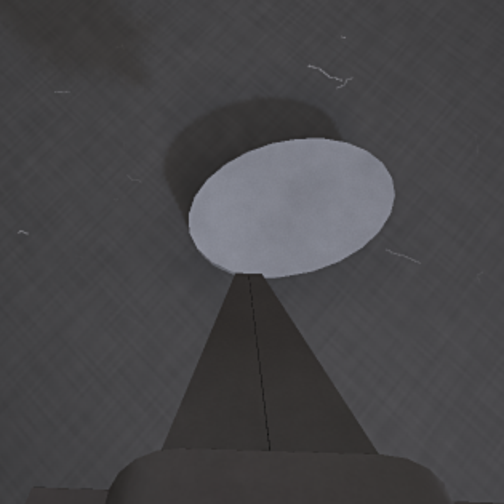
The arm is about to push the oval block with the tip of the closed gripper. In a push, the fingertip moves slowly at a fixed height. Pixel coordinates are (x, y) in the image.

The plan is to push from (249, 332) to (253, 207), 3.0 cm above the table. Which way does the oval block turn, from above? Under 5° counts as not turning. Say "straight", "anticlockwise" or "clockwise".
clockwise
